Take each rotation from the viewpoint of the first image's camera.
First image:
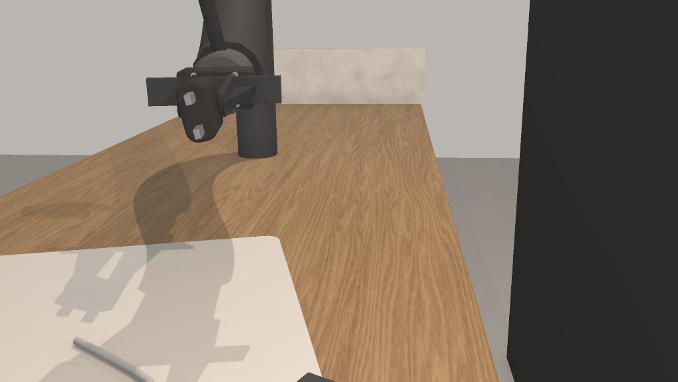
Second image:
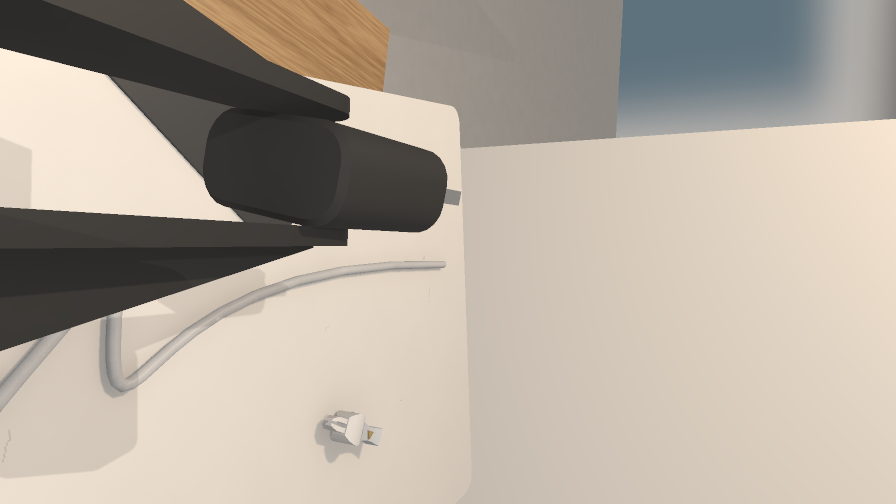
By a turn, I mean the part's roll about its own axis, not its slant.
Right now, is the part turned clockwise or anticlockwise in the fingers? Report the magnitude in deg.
anticlockwise, 11 deg
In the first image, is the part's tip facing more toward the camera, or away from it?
toward
